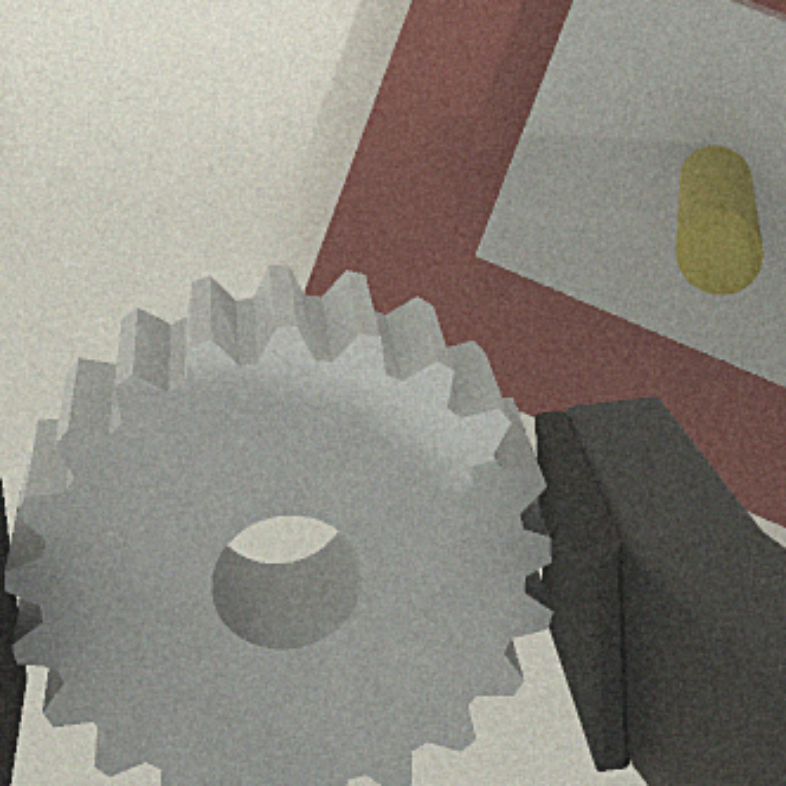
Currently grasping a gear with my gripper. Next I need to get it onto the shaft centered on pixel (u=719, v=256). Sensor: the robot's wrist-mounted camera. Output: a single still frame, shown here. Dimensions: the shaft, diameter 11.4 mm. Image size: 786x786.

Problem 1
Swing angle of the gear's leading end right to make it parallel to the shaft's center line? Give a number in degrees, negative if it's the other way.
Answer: 19.5

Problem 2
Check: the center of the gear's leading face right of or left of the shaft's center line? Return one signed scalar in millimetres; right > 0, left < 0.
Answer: -36.3

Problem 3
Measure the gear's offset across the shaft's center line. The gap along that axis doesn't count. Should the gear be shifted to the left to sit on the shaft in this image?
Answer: No

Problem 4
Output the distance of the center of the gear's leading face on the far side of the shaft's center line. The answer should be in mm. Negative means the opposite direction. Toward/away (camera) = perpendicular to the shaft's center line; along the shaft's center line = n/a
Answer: 9.8

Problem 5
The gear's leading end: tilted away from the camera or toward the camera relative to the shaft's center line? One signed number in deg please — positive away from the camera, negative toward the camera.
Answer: -3.9

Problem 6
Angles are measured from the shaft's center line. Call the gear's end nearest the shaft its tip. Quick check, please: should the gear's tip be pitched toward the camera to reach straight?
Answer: No
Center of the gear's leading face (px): (279, 501)
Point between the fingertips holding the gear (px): (280, 544)
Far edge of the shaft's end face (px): (710, 285)
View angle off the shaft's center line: 15.6°
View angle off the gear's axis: 32.8°
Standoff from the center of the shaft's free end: 82.7 mm
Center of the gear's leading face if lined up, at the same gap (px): (732, 540)
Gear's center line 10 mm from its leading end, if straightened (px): (246, 556)
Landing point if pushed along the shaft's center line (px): (437, 242)
